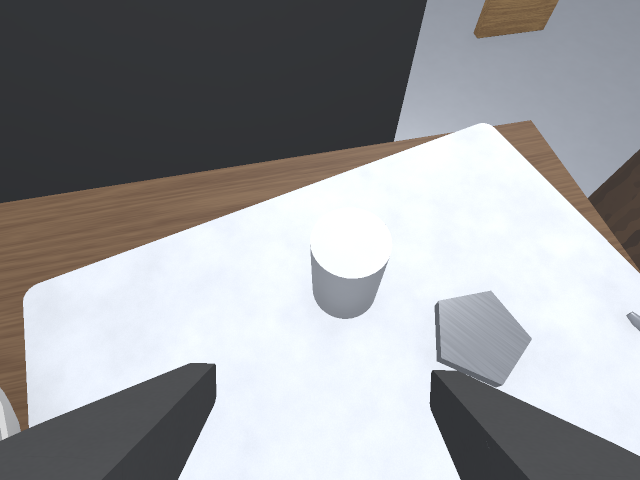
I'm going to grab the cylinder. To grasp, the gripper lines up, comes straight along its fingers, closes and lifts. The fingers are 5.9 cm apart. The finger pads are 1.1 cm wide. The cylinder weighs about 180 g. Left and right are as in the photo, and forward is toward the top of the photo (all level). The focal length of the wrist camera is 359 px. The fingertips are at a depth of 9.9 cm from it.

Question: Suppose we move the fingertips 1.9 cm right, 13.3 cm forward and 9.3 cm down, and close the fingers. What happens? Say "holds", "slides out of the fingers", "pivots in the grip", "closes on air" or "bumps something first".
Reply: closes on air

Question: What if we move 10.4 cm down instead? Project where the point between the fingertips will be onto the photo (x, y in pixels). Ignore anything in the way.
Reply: (322, 414)

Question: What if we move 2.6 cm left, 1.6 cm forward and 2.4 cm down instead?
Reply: (249, 348)

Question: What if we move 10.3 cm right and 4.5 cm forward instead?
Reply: (626, 241)

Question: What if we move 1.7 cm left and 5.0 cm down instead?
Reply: (280, 403)
